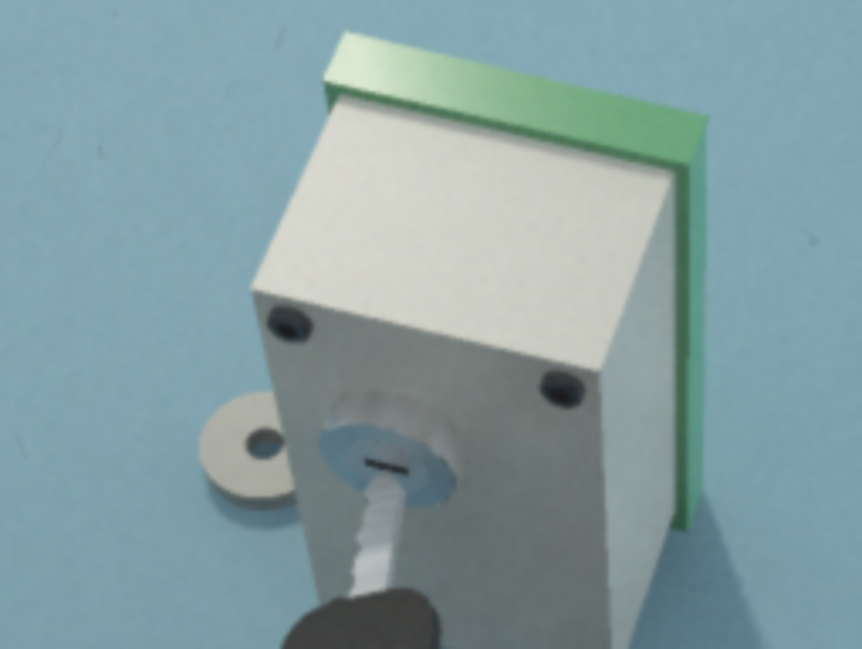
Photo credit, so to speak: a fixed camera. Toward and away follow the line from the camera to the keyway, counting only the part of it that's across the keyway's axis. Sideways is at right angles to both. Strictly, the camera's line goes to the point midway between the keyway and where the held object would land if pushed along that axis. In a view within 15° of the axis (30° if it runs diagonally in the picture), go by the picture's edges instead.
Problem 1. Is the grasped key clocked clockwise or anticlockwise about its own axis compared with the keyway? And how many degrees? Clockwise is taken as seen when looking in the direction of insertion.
Unclear from this view: somewhere between 10° anticlockwise and 44° anticlockwise. A closer look or another angle would help.

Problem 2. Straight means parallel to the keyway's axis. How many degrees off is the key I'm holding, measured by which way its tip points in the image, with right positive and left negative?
-10°

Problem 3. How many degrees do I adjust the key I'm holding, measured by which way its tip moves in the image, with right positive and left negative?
10°

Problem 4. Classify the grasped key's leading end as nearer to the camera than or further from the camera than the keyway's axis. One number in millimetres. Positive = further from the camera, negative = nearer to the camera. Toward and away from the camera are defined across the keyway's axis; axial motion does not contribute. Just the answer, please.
1

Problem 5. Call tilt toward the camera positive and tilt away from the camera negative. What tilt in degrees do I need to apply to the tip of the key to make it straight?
+12°

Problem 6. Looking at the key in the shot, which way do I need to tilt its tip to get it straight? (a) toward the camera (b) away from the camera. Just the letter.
a
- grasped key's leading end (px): (384, 478)
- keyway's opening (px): (386, 466)
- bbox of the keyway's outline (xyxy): [363, 457, 409, 476]
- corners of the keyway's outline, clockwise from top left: (363, 457), (408, 468), (409, 476), (364, 465)
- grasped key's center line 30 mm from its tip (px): (361, 633)
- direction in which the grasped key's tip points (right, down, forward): [0.00, -0.77, 0.63]
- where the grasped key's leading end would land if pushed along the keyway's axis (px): (387, 471)
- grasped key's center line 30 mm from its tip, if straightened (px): (316, 644)
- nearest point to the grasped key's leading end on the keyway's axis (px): (383, 474)
